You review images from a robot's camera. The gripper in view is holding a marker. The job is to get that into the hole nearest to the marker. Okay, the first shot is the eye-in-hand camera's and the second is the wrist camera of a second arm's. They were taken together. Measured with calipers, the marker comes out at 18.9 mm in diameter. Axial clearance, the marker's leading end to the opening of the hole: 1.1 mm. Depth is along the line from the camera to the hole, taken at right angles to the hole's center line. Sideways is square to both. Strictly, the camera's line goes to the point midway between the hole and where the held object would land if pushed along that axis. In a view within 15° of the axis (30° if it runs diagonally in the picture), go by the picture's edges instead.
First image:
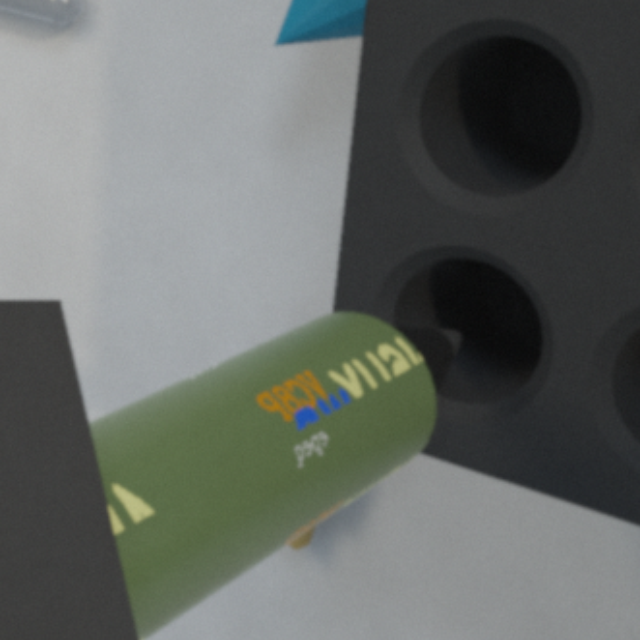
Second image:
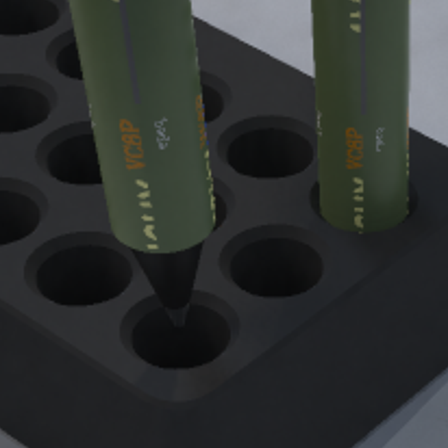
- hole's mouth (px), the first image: (457, 335)
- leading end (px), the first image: (454, 337)
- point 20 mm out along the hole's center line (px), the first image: (381, 378)
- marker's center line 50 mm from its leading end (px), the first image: (228, 463)
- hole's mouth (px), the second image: (179, 328)
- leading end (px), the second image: (179, 324)
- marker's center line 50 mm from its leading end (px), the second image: (145, 98)
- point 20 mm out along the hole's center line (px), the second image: (167, 246)
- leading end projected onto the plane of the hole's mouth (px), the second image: (179, 328)
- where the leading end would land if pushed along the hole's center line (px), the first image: (457, 335)
